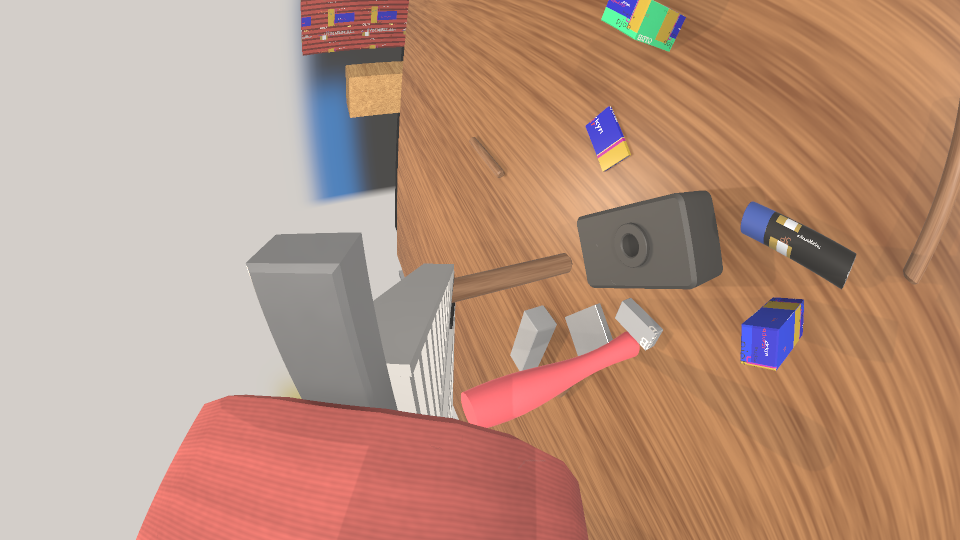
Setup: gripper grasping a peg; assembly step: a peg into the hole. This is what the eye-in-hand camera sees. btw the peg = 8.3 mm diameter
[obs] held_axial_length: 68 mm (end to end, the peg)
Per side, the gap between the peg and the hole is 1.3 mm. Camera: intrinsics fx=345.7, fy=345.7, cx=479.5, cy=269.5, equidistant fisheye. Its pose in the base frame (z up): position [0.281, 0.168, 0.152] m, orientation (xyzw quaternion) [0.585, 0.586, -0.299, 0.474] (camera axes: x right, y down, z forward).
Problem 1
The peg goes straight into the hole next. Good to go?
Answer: Yes. It's lined up and straight, so push it straight in.

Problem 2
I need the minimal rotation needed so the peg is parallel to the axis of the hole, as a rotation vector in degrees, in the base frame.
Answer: [0, 0, 0]

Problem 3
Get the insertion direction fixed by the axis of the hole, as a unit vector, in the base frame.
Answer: [0.00, 0.00, -1.00]

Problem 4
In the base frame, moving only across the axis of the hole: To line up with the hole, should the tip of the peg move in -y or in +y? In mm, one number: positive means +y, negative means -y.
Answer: 0.7

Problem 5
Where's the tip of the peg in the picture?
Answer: [568, 262]

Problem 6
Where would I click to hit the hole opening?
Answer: [629, 245]

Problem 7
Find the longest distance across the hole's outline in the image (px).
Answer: 23

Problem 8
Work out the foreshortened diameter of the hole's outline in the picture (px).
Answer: 16

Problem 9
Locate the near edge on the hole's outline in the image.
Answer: [637, 243]

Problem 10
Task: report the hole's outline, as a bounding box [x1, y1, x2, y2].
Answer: [621, 234, 638, 257]

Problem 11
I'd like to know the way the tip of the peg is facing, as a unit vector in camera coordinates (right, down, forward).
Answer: [0.91, -0.20, 0.37]

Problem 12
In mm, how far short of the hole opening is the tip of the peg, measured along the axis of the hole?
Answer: 37.5 mm

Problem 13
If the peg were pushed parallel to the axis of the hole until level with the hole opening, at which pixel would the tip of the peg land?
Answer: [628, 246]
